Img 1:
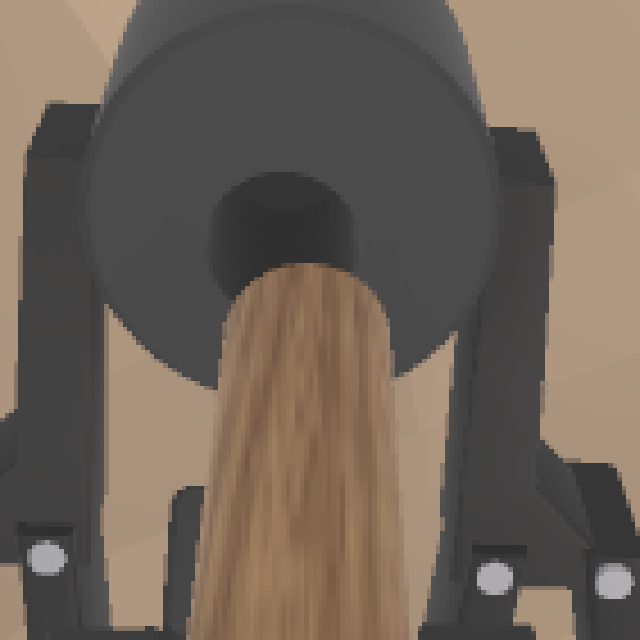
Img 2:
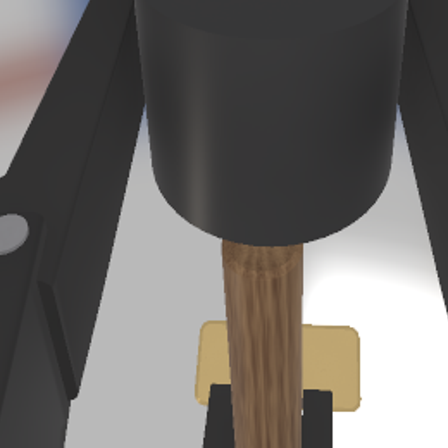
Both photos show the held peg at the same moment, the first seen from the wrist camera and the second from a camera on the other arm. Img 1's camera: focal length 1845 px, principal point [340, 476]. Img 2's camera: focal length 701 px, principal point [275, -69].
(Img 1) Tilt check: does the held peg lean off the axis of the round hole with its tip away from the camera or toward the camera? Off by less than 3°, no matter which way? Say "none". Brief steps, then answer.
If it were straight, the held peg would be seen about 25° from end-on
It's seen about 25° from end-on
Its rear end leans 25 - 25 = 0°
Answer: none
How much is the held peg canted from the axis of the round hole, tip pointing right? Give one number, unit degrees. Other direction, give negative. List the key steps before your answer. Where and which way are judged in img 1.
Tip at [307, 336]
50 mm back along its center line: [299, 614]
If it were straight, that would be at [307, 615]
The difference has a component of 8.4 px left
At about 13.32 px/mm, that's 8.4 / 13.32 = 0.6 mm
Its rear end leans asin(0.6 / 50) = 1° that way, so its tip points right
Answer: 1
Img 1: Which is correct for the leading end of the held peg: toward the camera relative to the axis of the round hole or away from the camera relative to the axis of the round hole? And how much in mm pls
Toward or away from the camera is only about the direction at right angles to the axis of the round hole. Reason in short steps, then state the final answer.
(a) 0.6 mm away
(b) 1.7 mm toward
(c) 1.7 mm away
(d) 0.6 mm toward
Img 1: tip at [307, 336], round hole at [282, 246]
Img 2: tip at [262, 240], round hole at [276, 161]
Let g be the gap along the axis, d the offset away from img 1's camera, and s the offset to the right in img 1
s ≈ 2.7 mm
In img 1 it looks 8.7 mm out along the axis: 0.37 g + 0.93 d - 0.02 s = 8.7
In img 2 it looks 14.9 mm out along the axis: 0.71 g + 0.71 d - 0.02 s = 14.9
Solving: g = 19.3 mm, d = 1.7 mm
Answer: c
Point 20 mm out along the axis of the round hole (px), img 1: [279, 323]
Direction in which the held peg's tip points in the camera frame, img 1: [0.00, -0.49, 0.87]
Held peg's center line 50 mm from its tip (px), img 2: [266, 389]
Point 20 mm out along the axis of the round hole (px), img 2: [276, 235]
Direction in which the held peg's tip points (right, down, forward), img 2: [-0.01, -0.89, -0.45]
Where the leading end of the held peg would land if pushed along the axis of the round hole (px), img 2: [261, 167]
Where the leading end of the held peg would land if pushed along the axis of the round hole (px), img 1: [307, 259]
